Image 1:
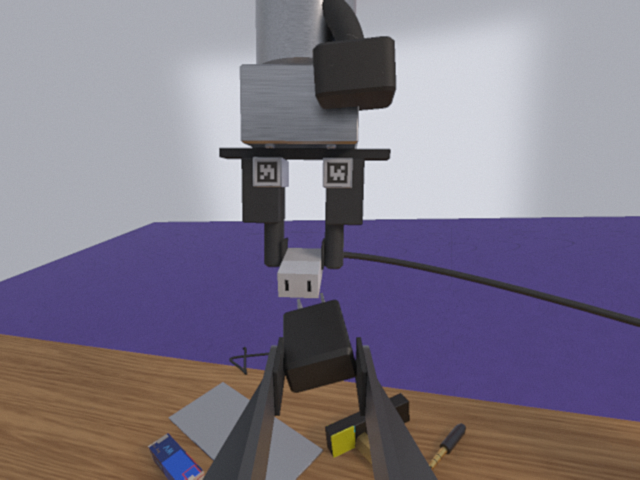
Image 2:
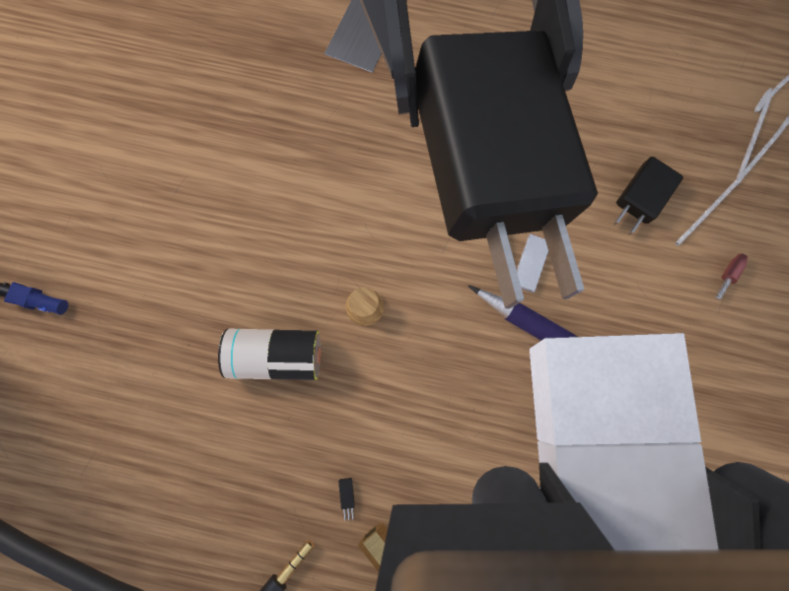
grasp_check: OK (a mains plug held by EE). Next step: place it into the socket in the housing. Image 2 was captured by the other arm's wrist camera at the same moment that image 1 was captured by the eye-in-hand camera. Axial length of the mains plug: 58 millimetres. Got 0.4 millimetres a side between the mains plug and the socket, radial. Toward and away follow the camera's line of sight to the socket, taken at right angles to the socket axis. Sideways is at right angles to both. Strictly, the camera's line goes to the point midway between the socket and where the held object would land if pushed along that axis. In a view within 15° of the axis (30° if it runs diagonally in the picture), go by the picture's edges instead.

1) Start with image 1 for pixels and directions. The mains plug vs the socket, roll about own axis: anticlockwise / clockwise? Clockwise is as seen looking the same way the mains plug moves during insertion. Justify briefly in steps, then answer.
Across its tip, its midline runs from [298, 303] to [323, 297]
Matched to the socket, that would run from [298, 301] to [324, 299]
So it's rolled about 14° anticlockwise
Answer: anticlockwise

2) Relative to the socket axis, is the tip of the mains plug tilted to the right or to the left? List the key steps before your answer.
Tip at [311, 300]
50 mm back along its center line: [319, 360]
If it were straight, that would be at [299, 359]
The difference has a component of 19.7 px to the right
At about 2.4 px/mm, that's 19.7 / 2.4 = 8.2 mm
Its back end leans asin(8.2 / 50) = 9° that way, so its tip points to the left
Answer: left

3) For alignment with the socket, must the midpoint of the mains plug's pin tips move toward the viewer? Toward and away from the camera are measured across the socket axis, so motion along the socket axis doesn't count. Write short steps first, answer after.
Image 1: tip at [311, 300], socket at [297, 285]
Image 2: tip at [544, 300], socket at [599, 341]
Let g be the gap along the axis, d the offset away from image 1's camera, and s the offset to the right in image 1
s ≈ 9.0 mm
In image 1 it looks 5.7 mm out along the axis: 0.47 g + 0.88 d - 0.04 s = 5.7
In image 2 it looks 8.8 mm out along the axis: 0.99 g - 0.11 d + 0.01 s = 8.8
Solving: g = 9.0 mm, d = 2.1 mm
Answer: yes

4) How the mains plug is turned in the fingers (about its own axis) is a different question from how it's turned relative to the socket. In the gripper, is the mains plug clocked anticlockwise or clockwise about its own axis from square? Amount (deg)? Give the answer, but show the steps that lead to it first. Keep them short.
Across its tip, its midline runs from [298, 303] to [323, 297]
Square in the fingers, that would run from [298, 301] to [324, 299]
So it's rolled about 14° anticlockwise
Answer: anticlockwise, 14°
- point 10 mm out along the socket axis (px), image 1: [295, 294]
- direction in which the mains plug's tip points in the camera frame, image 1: [-0.09, -0.35, 0.93]
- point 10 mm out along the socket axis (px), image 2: [593, 288]
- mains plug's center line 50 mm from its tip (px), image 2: [484, 84]
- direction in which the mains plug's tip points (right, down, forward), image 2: [0.19, 0.95, -0.24]
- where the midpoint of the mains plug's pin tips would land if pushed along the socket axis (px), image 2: [548, 346]
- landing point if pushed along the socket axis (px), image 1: [312, 292]
